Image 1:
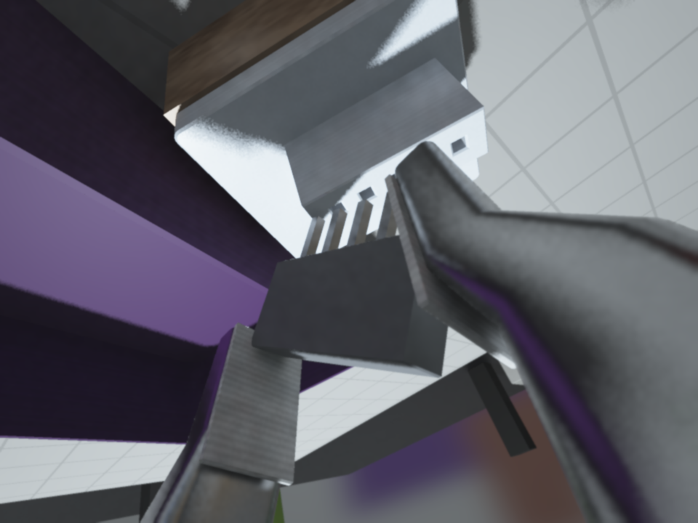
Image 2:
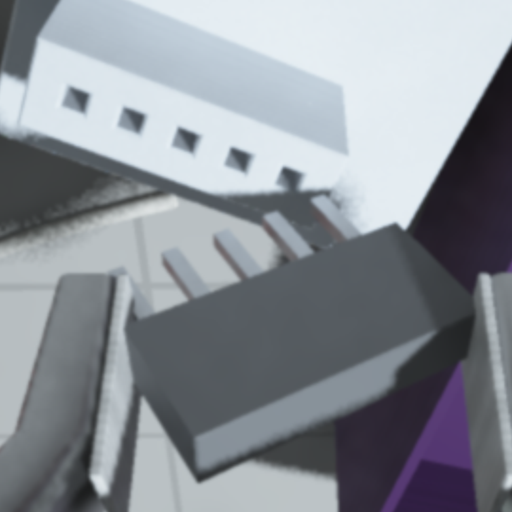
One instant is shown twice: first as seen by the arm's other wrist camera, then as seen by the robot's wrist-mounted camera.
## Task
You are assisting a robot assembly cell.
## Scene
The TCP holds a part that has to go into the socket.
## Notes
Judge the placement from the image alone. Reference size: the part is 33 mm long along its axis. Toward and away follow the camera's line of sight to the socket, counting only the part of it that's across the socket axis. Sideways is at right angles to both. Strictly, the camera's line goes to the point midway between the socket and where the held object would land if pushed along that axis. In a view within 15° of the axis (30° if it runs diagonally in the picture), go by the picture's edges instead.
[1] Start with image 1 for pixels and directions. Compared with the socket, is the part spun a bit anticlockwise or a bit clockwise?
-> anticlockwise

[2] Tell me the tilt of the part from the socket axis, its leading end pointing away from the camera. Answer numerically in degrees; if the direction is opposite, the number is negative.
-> -3

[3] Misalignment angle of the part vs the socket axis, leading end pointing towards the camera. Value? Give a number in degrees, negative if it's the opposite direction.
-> +3

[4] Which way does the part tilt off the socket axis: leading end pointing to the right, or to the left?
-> right

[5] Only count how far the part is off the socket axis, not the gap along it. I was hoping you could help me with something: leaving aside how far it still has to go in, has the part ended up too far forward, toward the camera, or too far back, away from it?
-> forward

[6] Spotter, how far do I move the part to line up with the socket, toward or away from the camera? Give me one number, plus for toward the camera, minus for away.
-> -7.5 mm
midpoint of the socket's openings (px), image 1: (397,179)
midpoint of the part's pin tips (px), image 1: (365,203)
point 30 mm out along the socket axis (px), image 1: (453,277)
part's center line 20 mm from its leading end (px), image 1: (343,292)
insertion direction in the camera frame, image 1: [-0.27, -0.76, 0.59]
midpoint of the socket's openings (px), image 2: (184,142)
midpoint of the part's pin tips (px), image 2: (221,237)
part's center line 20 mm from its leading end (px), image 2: (294,327)
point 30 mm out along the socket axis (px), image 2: (158,258)
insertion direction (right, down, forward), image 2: [0.00, -0.62, 0.78]
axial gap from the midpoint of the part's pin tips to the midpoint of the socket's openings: 9.3 mm
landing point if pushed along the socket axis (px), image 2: (225,204)
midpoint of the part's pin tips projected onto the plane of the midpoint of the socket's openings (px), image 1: (353,176)

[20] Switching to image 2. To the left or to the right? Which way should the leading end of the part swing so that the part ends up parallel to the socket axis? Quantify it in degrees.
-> 33° right

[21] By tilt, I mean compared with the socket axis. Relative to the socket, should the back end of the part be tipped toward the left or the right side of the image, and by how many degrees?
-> Toward the left side, 33 degrees

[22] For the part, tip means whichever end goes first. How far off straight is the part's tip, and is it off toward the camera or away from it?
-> 3°, toward the camera

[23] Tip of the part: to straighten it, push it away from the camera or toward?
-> Away
